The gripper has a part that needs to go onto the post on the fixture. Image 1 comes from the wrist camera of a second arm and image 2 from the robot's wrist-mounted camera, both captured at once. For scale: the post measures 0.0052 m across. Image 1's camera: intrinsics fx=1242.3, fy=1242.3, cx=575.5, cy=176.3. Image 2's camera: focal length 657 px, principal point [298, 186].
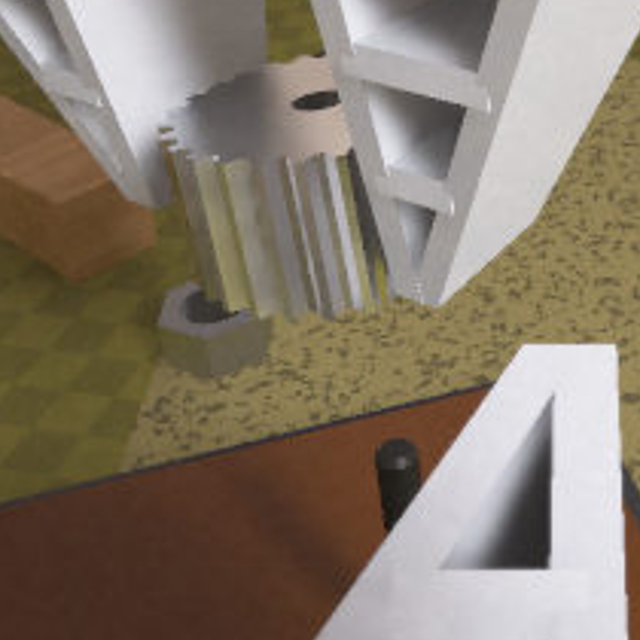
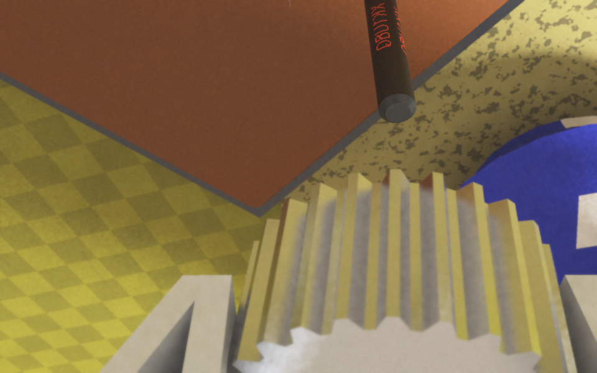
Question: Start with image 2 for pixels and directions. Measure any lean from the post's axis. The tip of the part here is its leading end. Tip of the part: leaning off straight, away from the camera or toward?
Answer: Away
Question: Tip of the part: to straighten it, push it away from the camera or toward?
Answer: Toward
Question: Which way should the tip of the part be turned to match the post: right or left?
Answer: Left
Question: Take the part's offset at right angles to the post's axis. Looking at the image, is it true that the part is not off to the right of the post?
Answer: Yes
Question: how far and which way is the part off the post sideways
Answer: 3.0 mm left
